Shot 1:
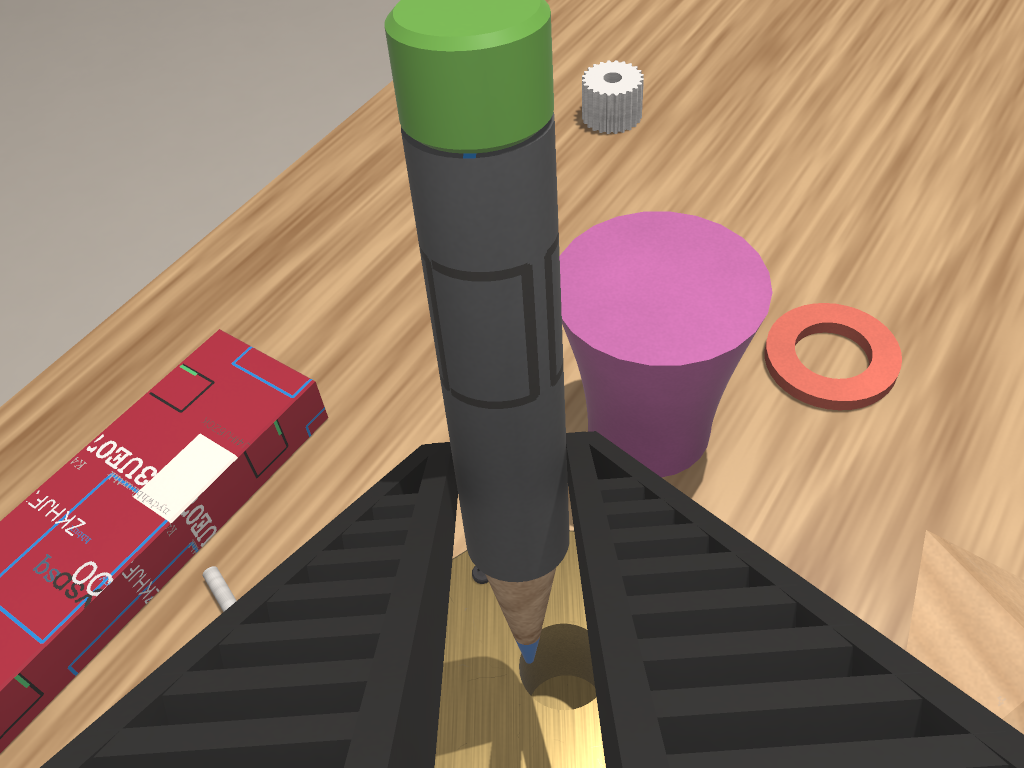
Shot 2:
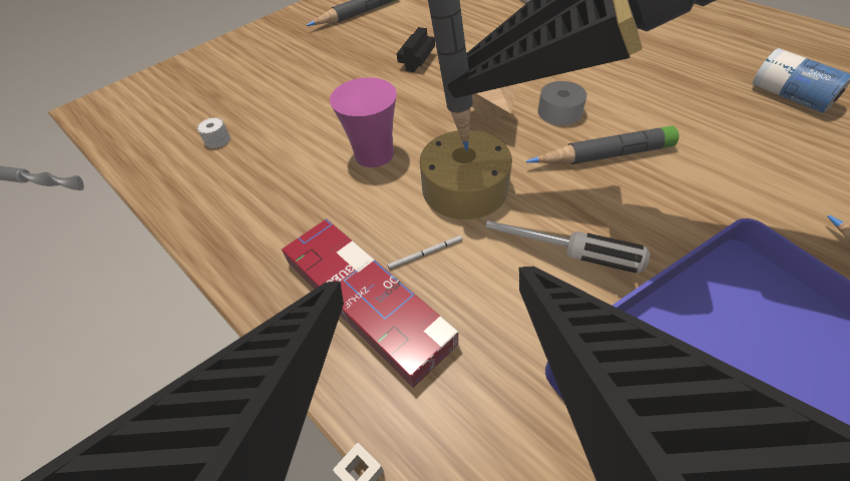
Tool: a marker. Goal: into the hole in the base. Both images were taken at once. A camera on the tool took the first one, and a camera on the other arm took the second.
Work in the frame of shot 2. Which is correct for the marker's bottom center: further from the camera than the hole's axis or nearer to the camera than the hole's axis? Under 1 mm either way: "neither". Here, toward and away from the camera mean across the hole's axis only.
nearer

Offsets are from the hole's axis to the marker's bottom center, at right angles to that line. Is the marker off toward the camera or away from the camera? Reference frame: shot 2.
toward the camera

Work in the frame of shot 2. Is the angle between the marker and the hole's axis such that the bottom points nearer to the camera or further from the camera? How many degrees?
1 degree nearer

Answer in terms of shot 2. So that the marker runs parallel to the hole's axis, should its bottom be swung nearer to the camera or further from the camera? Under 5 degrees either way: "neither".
neither
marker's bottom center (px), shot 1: (529, 659)
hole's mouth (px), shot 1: (563, 665)
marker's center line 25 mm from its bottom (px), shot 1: (522, 582)
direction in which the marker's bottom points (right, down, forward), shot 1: [0.06, 0.73, 0.68]
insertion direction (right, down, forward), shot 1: [0.06, 0.63, 0.77]
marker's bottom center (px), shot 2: (466, 150)
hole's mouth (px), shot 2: (463, 155)
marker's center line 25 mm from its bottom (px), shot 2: (462, 120)
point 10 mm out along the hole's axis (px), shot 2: (464, 144)
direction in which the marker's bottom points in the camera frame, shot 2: [0.18, 0.62, 0.76]
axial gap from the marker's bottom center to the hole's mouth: 10.3 mm
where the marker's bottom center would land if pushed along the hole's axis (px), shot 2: (466, 161)
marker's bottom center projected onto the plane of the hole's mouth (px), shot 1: (532, 680)

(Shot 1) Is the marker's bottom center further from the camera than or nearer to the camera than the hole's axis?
nearer

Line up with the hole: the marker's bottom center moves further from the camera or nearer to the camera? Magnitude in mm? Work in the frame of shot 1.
2.6 mm further
